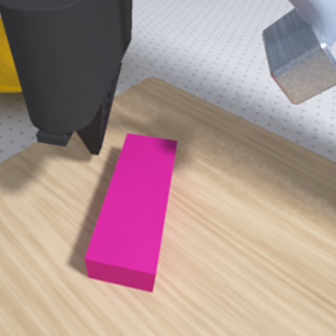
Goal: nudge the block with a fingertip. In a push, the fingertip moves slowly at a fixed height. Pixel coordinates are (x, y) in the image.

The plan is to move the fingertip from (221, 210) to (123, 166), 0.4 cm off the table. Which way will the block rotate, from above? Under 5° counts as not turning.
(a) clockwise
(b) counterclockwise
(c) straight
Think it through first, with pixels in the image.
In the image, it goes mostly left.
The center of mass is at (138, 201). Projected to the push's height, it's at (137, 208).
The push's line passes above the center of mass.
Pushing left, above the center of mass, turns it counterclockwise.
Answer: b
